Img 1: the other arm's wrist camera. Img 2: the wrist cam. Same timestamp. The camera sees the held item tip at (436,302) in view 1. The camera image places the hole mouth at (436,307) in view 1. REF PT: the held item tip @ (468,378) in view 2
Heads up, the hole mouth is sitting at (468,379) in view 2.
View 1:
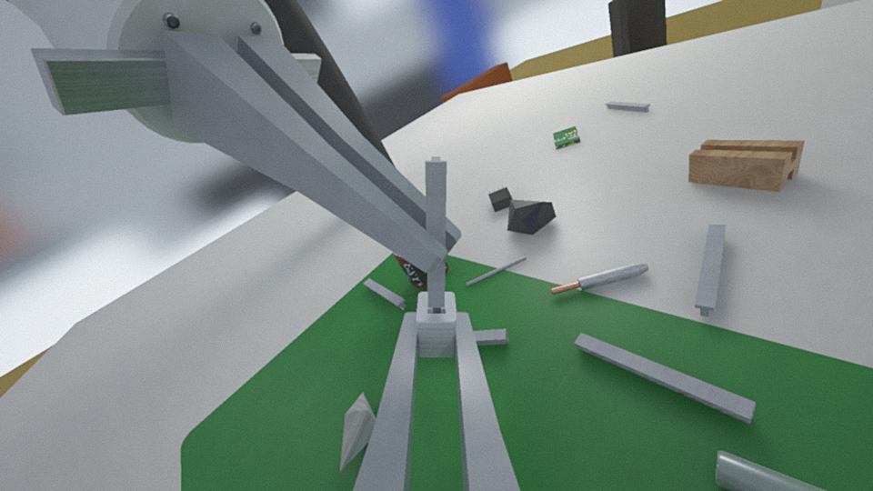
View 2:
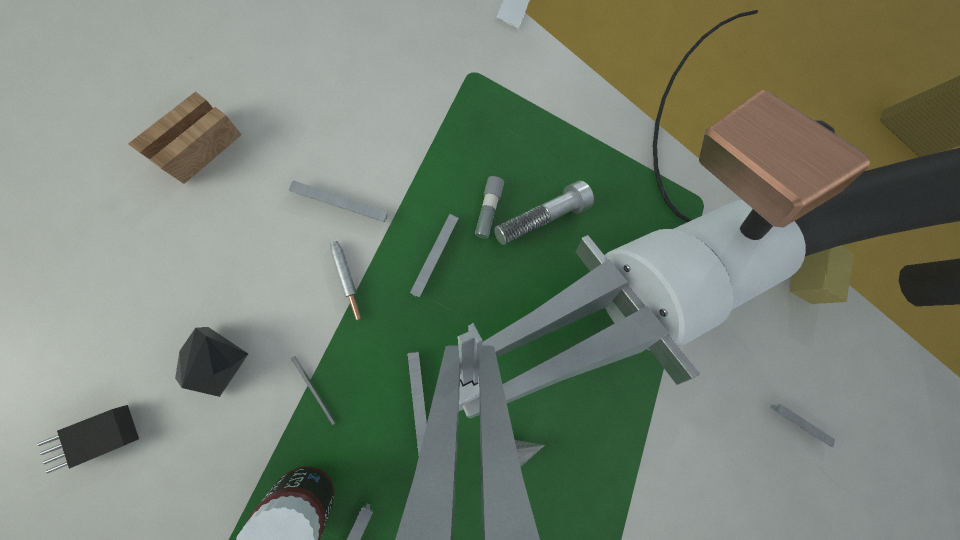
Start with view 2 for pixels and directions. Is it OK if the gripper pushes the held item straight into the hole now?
Yes. It's lined up and straight, so guide it straight in.
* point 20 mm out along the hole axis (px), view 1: (436,272)
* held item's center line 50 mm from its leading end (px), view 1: (436,203)
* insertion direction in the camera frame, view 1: [0.00, 0.86, 0.52]
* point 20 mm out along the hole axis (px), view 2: (468,370)
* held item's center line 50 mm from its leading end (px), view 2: (468,350)
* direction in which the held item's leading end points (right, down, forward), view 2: [-0.03, 0.51, 0.86]
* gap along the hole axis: 3 mm
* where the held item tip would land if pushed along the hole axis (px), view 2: (468,379)
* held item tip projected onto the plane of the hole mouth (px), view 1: (436,307)
